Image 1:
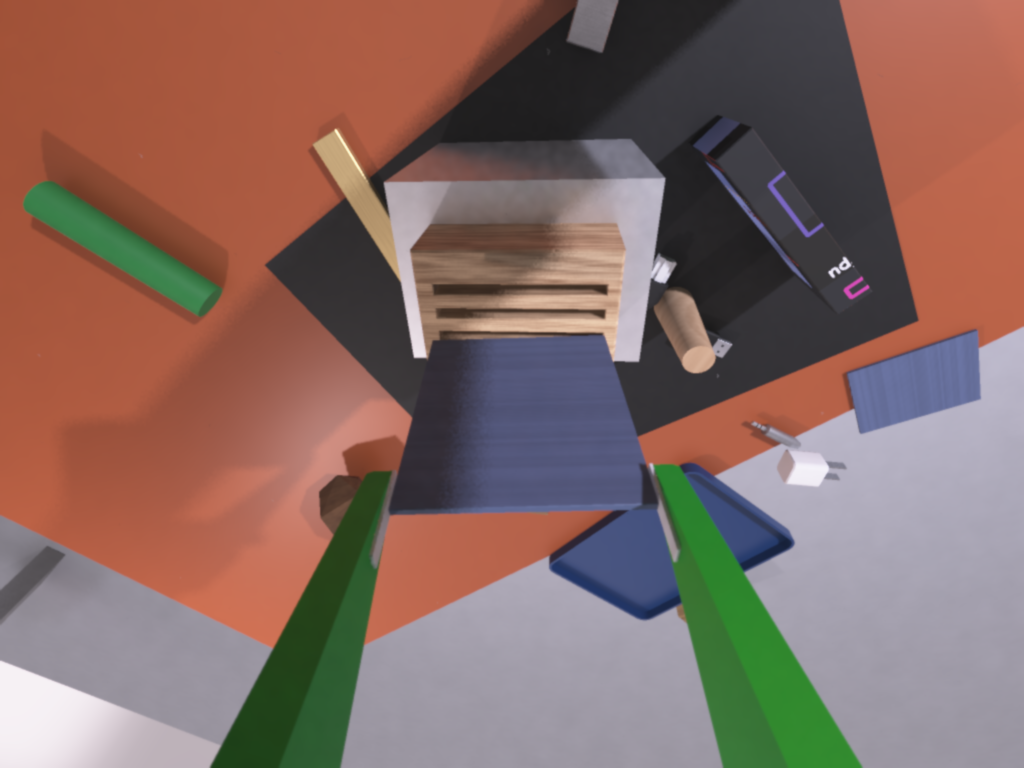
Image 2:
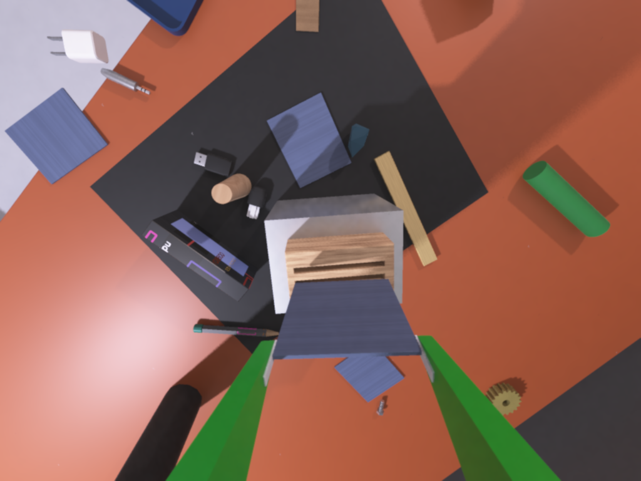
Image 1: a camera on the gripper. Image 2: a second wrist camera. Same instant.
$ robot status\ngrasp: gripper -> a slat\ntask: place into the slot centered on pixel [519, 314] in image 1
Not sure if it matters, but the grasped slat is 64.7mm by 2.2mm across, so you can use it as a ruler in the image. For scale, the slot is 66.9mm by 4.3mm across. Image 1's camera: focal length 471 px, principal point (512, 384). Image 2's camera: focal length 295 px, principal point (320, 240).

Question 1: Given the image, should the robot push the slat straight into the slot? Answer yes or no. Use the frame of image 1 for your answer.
No. Tilt the slat's tail end 5° left, pivoting on its leading end. Move the slat 1 mm left and 4 mm to the near side. Then slide it straight in.
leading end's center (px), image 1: (518, 339)
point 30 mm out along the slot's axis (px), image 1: (513, 353)
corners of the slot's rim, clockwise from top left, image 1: (435, 308), (605, 309), (604, 319), (437, 318)
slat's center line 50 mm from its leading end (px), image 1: (520, 427)
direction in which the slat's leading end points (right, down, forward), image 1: [0.00, -0.59, 0.81]
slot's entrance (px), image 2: (340, 280)
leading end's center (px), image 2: (341, 282)
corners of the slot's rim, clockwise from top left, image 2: (295, 281), (384, 273), (384, 279), (295, 286)
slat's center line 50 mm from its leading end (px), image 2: (343, 319)
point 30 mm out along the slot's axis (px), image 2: (345, 299)
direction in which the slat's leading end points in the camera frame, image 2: [0.04, -0.26, 0.96]
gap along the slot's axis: 13 mm
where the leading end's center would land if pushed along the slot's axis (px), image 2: (339, 274)
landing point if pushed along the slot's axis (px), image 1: (520, 323)
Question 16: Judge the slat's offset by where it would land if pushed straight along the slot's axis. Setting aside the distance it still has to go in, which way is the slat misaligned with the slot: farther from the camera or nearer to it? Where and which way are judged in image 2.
Nearer
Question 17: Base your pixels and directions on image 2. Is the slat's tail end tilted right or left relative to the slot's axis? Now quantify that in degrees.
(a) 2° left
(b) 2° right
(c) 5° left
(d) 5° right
c
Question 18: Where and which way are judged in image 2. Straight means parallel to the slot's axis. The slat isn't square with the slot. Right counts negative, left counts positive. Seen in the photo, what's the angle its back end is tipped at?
5°
